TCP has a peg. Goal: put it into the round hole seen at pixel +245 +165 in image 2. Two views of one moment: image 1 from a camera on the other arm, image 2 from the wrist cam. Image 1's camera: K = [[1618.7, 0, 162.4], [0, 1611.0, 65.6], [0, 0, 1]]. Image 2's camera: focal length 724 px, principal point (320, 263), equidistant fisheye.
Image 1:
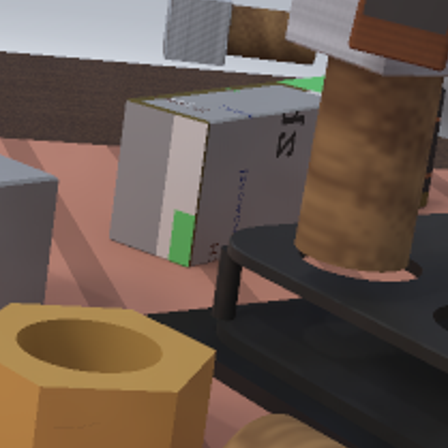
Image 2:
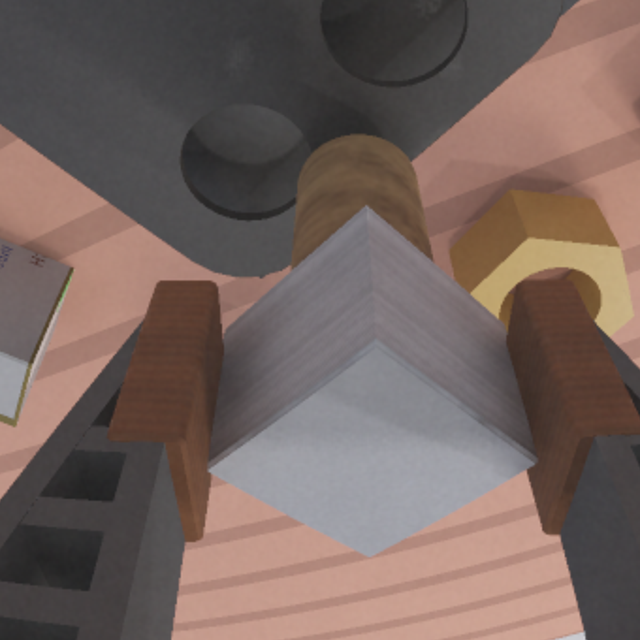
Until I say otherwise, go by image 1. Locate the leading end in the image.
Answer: (351, 253)
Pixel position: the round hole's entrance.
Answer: (360, 260)
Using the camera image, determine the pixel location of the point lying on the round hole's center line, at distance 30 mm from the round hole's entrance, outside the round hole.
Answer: (382, 118)
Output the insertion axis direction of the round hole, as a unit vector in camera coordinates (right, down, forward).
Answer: [-0.13, 0.98, 0.18]
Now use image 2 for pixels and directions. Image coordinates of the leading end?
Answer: (357, 188)
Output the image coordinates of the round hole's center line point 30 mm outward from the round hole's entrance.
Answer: (227, 259)
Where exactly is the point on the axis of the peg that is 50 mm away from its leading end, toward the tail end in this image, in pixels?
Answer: (368, 385)
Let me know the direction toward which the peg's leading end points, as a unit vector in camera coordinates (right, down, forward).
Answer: [0.01, -0.58, 0.82]
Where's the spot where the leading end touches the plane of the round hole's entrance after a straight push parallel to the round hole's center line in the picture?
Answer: (356, 169)
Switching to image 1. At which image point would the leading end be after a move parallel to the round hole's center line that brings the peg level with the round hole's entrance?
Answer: (345, 288)
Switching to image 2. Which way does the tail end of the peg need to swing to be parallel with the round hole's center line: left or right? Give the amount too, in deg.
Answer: 0°
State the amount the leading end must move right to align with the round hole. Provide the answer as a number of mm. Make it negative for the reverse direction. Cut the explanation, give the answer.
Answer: -21.0
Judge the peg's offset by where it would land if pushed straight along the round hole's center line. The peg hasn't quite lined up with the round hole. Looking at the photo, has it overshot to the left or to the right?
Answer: It has overshot to the right.
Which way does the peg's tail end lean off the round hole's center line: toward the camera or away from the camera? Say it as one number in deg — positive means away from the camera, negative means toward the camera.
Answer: -2
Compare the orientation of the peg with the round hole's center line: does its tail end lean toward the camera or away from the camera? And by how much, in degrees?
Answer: Toward, 2°
